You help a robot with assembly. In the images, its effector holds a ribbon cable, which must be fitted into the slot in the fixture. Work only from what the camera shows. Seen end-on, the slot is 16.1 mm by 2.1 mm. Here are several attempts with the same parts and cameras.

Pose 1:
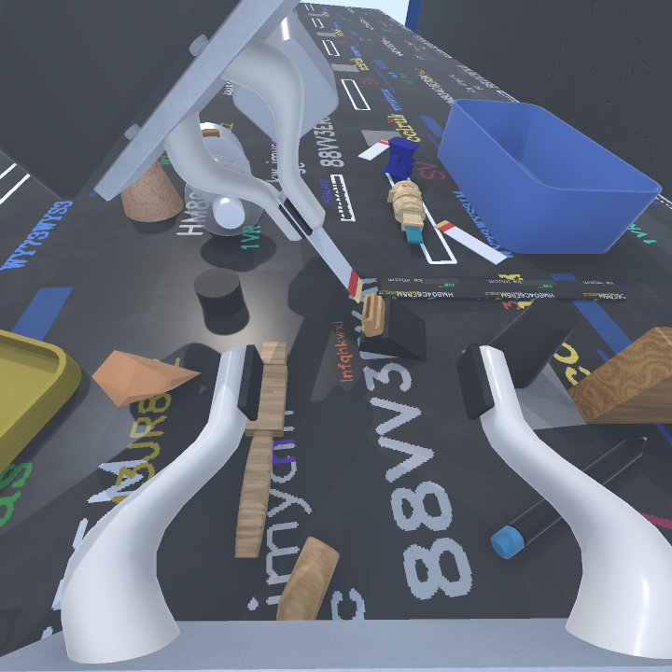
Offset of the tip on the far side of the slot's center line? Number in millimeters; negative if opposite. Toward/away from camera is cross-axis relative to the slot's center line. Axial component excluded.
-1.6
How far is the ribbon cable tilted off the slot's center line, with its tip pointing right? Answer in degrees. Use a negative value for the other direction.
4
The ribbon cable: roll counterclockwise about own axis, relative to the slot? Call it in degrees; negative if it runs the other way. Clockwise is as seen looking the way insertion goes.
0
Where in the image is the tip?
(360, 292)

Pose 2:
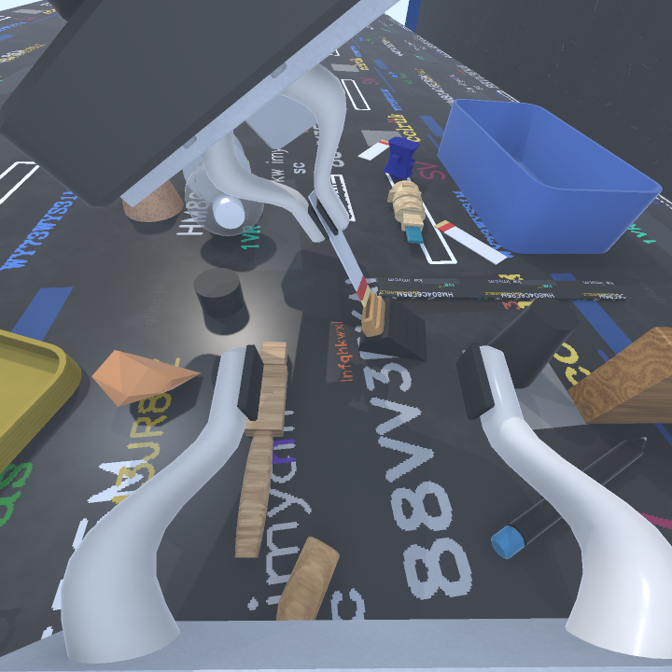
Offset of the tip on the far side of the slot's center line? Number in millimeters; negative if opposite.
4.0
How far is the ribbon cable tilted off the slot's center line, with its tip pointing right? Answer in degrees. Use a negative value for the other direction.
-5
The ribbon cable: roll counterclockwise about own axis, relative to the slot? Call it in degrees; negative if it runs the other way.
-2
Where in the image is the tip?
(367, 298)

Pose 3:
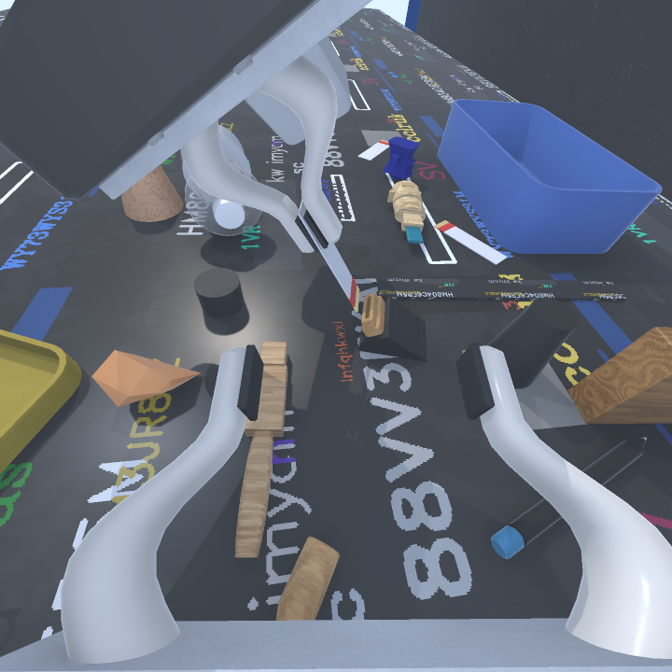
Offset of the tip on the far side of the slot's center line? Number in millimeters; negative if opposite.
1.6
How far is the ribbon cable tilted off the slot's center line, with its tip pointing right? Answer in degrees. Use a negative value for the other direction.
-2
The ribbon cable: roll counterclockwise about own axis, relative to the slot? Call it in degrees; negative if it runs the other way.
1
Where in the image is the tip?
(357, 300)
